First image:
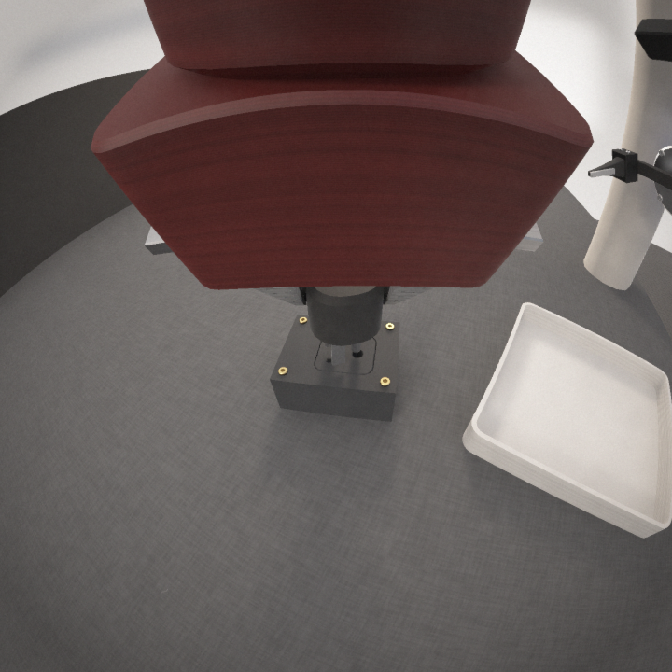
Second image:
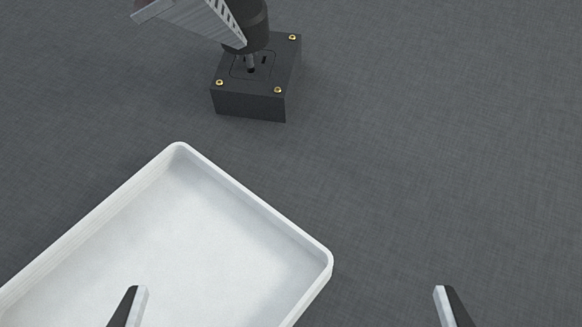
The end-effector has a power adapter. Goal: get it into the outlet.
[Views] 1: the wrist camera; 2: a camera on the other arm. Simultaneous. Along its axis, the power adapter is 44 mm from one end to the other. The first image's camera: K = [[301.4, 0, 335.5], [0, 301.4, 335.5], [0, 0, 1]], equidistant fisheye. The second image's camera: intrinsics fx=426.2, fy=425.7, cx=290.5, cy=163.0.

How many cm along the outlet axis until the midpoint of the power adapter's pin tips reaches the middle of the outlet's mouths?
0.30 cm

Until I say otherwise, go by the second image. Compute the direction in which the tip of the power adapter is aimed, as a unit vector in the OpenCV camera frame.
[0.04, 0.51, 0.86]

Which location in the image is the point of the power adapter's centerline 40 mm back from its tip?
[240, 11]

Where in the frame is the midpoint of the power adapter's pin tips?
[248, 59]

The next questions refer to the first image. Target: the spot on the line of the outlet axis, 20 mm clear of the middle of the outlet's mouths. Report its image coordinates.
[344, 323]

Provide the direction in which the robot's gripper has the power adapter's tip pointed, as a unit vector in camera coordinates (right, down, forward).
[0.02, 0.73, 0.69]

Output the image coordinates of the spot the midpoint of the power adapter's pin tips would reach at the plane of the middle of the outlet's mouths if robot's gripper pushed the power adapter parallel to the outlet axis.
[345, 356]

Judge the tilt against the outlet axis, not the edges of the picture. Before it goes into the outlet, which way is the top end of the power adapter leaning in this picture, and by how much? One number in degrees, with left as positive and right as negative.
-2°

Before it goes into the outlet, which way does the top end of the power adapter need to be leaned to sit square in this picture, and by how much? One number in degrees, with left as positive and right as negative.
2°

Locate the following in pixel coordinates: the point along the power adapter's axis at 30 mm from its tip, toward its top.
[344, 304]

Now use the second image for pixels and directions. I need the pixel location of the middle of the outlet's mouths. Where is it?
[252, 63]

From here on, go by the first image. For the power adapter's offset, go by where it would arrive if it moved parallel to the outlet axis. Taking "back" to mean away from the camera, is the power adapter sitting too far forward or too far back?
too far forward

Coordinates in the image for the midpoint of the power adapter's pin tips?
[344, 352]

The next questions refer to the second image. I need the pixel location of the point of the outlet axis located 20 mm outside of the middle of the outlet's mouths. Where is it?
[249, 40]

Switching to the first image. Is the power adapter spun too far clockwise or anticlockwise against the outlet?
anticlockwise

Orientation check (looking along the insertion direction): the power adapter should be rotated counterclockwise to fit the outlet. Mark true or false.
False

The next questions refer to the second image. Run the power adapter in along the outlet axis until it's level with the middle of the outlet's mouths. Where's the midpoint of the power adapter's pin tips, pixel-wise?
[249, 63]

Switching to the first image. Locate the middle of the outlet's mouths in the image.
[346, 352]

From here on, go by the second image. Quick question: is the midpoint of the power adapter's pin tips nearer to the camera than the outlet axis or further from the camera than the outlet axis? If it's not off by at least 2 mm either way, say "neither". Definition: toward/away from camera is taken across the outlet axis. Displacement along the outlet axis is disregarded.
neither

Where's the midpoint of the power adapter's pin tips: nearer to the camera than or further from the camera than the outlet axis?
Further
